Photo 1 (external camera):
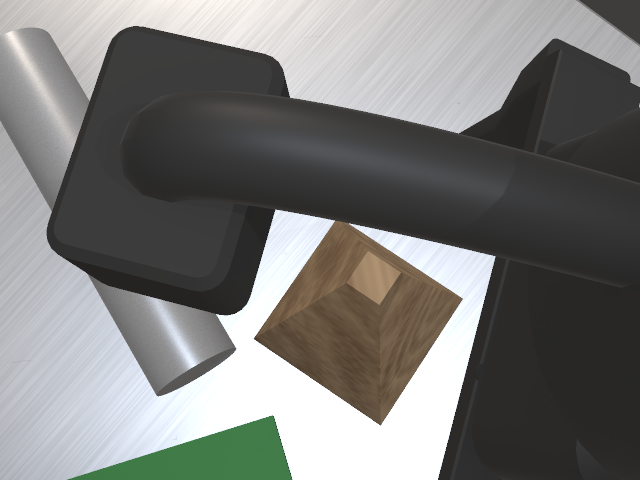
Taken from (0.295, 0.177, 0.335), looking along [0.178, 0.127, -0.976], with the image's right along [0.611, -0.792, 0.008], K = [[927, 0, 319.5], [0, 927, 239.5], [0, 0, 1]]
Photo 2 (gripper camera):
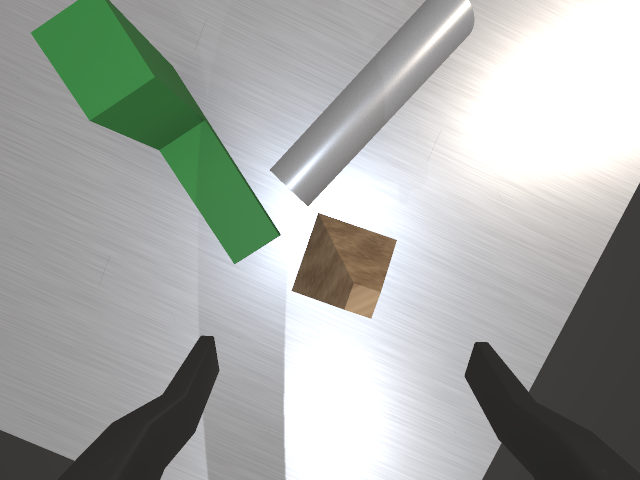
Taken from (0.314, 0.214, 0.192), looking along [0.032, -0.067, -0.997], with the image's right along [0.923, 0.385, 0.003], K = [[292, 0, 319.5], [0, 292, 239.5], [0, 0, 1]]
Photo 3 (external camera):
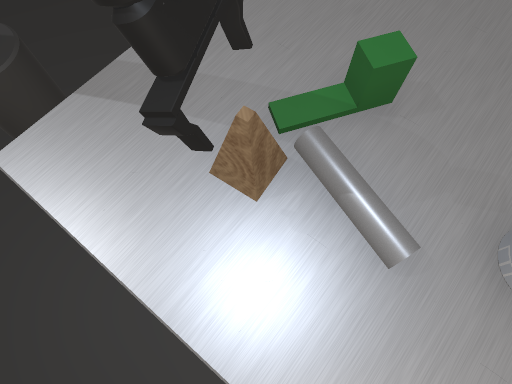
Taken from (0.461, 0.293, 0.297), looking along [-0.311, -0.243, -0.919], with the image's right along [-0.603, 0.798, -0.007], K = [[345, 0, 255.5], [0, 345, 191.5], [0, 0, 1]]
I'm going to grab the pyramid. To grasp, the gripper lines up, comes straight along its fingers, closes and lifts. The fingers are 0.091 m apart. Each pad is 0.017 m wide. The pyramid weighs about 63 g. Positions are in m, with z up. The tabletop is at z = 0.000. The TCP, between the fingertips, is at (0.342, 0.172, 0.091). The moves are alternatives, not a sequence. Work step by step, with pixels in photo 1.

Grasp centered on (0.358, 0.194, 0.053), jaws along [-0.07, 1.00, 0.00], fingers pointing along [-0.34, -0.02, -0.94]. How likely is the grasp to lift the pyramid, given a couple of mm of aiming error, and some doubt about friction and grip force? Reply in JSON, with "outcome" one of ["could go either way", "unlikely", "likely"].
Open fingertips: (272, 170) and (517, 329)
Their height above the table: 0.053 m
Way in: clear.
The fingers overlap it by 0.007 m from their tips.
Width at the pads: 0.025 m
Once gripped, the pads press on it about 15° from head-on.
Weight: about 63 g
Center of mass: (362, 308)
The pads can hold that.
Answer: {"outcome": "likely"}

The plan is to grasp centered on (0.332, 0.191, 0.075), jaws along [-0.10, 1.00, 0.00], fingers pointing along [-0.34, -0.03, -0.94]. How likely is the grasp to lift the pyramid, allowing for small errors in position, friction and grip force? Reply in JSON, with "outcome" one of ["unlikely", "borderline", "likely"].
Open fingertips: (220, 228) and (493, 398)
Their height above the table: 0.075 m
Way in: clear.
The fingers overlap it by 0.012 m from their tips.
Width at the pads: 0.016 m
Once gripped, the pads press on it about 15° from head-on.
Weight: about 63 g
Center of mass: (362, 308)
The pads can hold that.
Answer: {"outcome": "likely"}

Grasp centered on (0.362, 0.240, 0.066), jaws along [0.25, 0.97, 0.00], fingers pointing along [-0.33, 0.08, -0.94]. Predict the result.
Open fingertips: (194, 31) and (376, 256)
Their height above the table: 0.066 m
Way in: a finger hits the pyramid at (383, 262).
Answer: A finger hits the pyramid on the way in.

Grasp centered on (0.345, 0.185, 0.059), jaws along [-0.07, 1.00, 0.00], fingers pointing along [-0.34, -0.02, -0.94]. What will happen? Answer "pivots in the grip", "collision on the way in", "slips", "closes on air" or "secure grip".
Open fingertips: (267, 216) and (520, 383)
Their height above the table: 0.059 m
Way in: clear.
The fingers overlap it by 0.024 m from their tips.
Width at the pads: 0.025 m
Once gripped, the pads press on it about 15° from head-on.
Weight: about 63 g
Center of mass: (362, 308)
The pads can hold that.
Answer: secure grip

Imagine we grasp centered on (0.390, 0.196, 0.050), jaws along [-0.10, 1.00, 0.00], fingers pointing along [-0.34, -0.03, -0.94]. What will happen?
Open fingertips: (326, 100) and (571, 245)
Their height above the table: 0.050 m
Way in: clear.
Between the pads: nothing. They close 0.032 m to the side of it.
Answer: The fingers miss it, and close on air.
